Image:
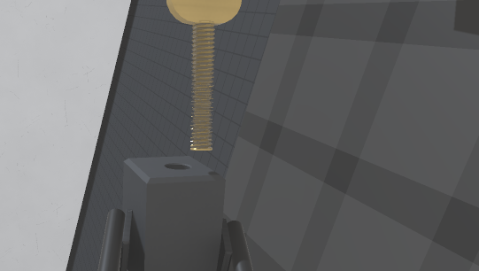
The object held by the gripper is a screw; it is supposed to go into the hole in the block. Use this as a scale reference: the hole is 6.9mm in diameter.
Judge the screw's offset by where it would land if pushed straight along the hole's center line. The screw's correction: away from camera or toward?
Away from the camera.

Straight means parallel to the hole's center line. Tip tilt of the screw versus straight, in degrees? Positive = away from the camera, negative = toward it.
-7°

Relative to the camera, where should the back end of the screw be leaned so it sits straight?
Toward the camera

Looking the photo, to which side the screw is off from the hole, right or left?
Right

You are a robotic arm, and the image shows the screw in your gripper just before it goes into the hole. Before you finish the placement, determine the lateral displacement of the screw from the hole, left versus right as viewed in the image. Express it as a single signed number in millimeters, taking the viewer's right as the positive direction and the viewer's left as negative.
+6.0 mm

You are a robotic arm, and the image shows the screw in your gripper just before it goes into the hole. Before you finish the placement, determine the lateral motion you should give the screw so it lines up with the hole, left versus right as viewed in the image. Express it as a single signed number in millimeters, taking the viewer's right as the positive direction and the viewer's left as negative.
-6.0 mm

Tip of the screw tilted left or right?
Right

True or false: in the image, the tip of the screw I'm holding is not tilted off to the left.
True
